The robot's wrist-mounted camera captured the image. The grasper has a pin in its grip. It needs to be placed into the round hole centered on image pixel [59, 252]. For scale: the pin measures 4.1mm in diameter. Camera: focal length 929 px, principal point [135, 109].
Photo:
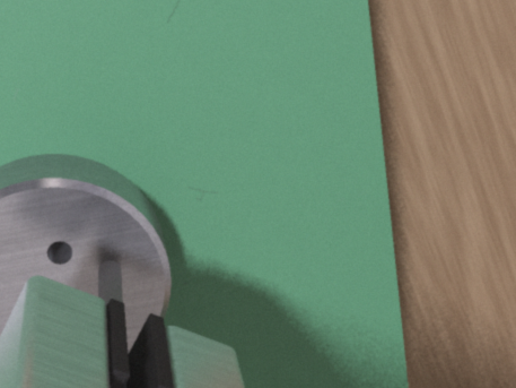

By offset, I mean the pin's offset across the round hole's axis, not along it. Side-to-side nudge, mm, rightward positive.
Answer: -8.7 mm
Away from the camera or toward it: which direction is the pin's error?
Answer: Away from the camera.
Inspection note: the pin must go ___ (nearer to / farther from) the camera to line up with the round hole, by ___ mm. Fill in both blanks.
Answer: Nearer to, 3.7 mm
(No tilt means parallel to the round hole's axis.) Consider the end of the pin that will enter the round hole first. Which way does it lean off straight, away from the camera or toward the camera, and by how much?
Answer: Toward the camera, 3°
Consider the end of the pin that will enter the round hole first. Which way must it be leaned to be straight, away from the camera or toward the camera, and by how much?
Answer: Away from the camera, 3°
